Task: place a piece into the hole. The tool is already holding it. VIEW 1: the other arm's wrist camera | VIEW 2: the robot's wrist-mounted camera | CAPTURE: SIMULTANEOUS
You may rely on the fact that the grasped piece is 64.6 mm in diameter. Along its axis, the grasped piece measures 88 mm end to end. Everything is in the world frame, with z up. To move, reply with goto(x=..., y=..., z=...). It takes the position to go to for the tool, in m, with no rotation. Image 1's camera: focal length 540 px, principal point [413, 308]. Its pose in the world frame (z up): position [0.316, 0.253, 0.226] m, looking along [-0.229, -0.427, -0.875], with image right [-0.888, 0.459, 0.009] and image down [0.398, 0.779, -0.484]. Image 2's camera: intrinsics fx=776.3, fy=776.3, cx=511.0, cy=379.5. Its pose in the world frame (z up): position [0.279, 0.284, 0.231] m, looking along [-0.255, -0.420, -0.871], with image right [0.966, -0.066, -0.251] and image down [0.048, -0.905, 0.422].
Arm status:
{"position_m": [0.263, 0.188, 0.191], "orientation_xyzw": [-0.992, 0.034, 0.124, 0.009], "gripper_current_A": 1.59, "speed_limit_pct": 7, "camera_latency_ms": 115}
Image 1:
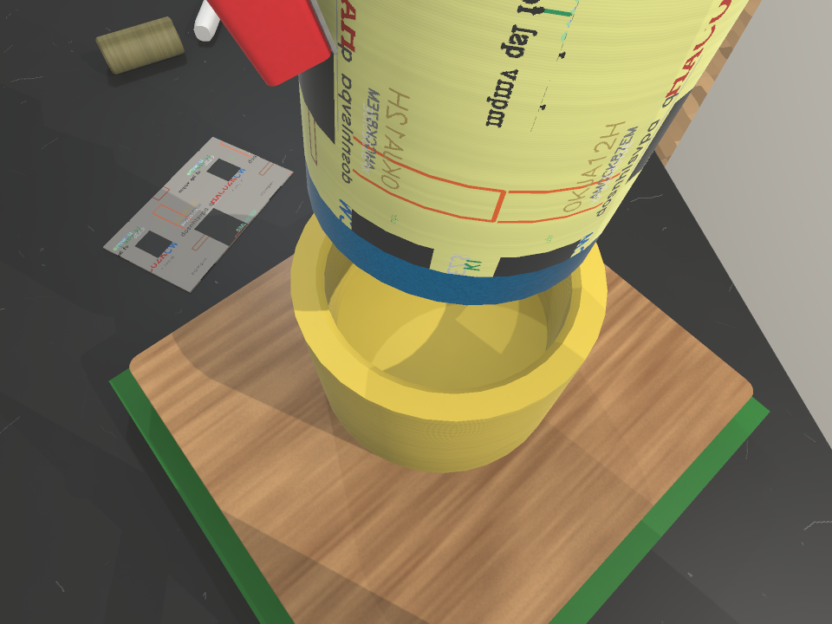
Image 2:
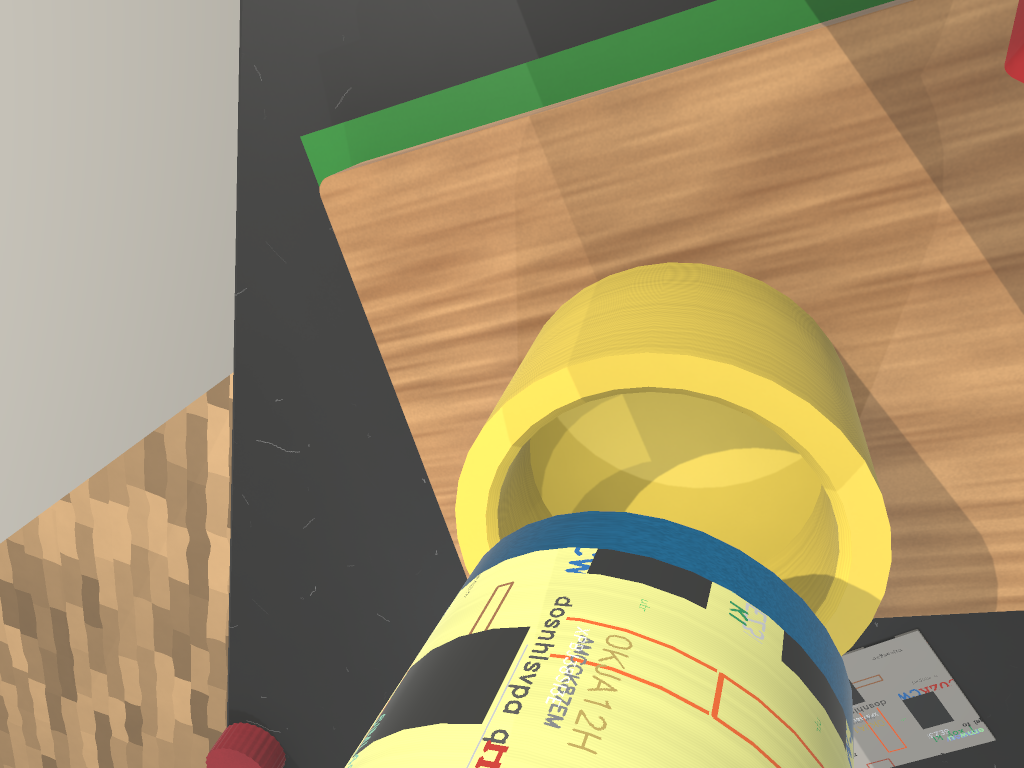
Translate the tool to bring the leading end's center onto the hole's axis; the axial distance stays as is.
goto(x=0.263, y=0.189, z=0.191)
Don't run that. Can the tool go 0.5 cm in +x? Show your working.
Now at [0.263, 0.188, 0.191]
Move by [0.005, 0.000, 0.000]
x: 0.263 + 0.005 = 0.268
y: 0.188 + 0.000 = 0.188
z: 0.191 + 0.000 = 0.191
Answer: goto(x=0.268, y=0.188, z=0.191)
